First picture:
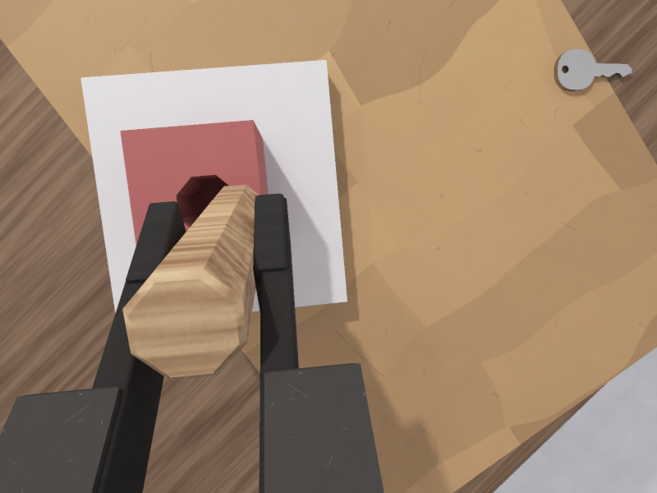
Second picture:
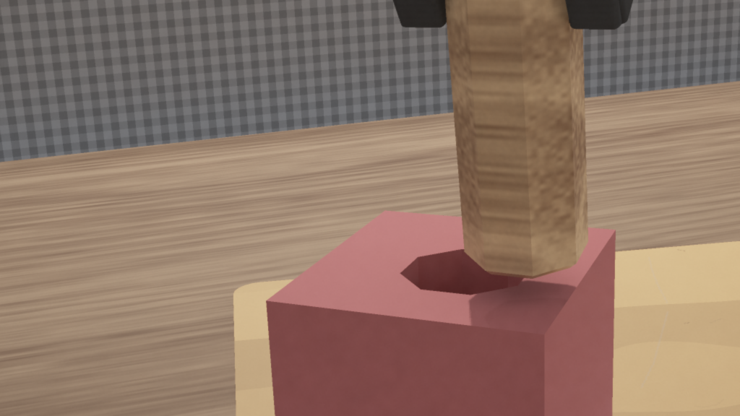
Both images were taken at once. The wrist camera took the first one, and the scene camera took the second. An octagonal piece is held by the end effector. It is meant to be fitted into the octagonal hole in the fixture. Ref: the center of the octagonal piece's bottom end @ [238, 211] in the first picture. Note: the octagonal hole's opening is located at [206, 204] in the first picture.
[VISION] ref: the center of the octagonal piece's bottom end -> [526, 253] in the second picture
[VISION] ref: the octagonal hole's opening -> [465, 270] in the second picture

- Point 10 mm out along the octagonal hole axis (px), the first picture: [202, 205]
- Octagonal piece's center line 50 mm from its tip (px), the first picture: [221, 248]
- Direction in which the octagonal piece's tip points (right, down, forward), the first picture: [-0.09, -0.26, 0.96]
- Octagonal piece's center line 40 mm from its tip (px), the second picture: [514, 20]
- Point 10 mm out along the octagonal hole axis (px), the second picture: [464, 216]
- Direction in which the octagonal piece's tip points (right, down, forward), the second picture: [0.10, 0.90, 0.42]
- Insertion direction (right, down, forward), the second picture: [0.05, 0.95, 0.29]
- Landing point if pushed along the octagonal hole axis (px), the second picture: [526, 284]
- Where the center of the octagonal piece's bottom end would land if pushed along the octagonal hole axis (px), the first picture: [240, 210]
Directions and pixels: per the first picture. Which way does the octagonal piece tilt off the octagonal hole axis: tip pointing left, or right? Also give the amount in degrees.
Left, 1°
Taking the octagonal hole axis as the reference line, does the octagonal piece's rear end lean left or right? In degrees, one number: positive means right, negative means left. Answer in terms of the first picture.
1
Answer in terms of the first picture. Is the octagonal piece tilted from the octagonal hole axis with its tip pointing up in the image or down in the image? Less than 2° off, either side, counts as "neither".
Up
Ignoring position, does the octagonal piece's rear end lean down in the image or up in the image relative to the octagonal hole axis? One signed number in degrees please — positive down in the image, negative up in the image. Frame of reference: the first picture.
8
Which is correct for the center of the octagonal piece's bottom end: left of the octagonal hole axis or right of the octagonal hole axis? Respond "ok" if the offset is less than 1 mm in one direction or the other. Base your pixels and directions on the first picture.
Right
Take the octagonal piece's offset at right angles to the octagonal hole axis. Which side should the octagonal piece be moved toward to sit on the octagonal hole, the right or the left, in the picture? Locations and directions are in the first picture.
left
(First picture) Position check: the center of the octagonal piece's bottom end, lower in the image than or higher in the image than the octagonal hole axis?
Lower
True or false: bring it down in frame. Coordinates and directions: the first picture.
False
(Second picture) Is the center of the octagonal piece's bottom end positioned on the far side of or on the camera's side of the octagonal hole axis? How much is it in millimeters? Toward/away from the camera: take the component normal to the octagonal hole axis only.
Camera's side, 6.7 mm
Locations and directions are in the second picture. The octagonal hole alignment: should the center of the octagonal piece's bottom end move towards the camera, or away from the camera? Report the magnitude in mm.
Away, 6.7 mm
